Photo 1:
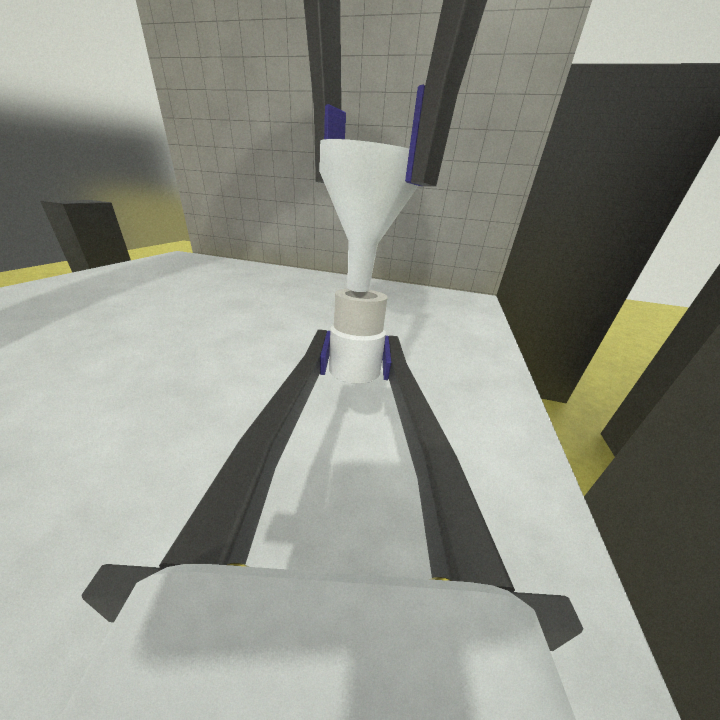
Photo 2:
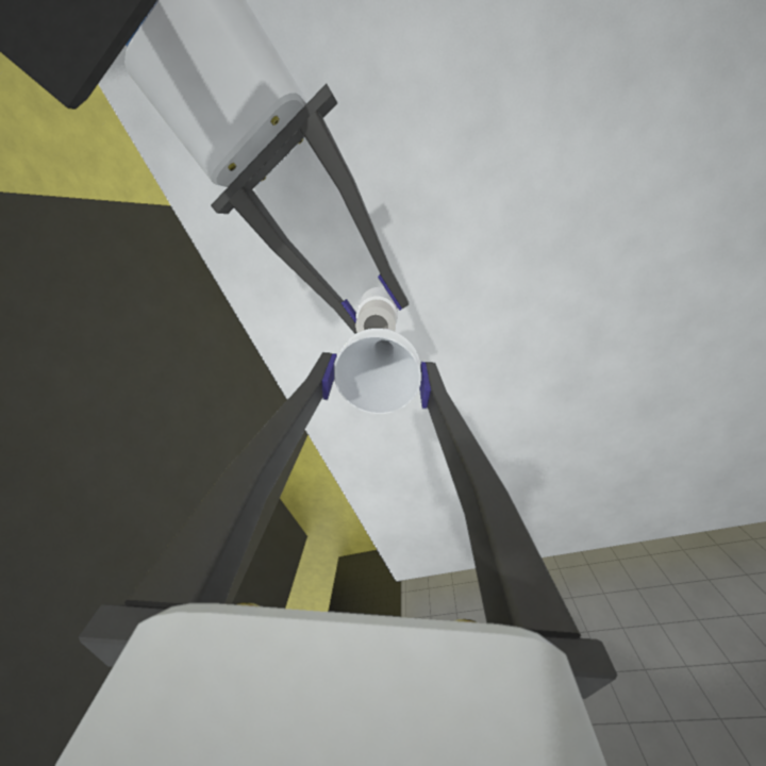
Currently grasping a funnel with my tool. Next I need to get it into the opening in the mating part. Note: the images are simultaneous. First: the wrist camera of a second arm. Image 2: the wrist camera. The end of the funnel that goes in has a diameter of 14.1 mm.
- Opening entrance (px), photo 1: (361, 294)
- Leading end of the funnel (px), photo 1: (358, 288)
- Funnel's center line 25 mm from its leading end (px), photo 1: (363, 236)
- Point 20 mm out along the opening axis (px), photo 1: (365, 250)
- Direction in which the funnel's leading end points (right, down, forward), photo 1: [-0.11, 0.84, 0.53]
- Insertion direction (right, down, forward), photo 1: [-0.09, 0.88, 0.46]
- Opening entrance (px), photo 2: (375, 326)
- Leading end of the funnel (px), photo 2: (386, 337)
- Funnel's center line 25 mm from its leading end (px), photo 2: (383, 351)
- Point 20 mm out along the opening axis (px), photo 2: (374, 339)
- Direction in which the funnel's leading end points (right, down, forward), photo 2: [0.10, -0.49, 0.87]
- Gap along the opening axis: 1 mm
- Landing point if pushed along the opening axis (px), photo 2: (386, 336)
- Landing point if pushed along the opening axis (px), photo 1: (358, 289)
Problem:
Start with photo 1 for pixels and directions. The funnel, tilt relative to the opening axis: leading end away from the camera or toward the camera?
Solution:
Away
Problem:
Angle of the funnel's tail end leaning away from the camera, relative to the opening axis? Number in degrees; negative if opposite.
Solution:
-4.8
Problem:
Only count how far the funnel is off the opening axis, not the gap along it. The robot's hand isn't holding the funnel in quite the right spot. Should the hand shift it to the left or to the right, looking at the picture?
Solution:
It should shift it to the right.
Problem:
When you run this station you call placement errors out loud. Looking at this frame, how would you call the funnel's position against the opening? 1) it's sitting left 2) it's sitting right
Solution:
1
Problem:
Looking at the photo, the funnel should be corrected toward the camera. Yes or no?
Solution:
Yes
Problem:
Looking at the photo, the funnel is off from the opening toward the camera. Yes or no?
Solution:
No
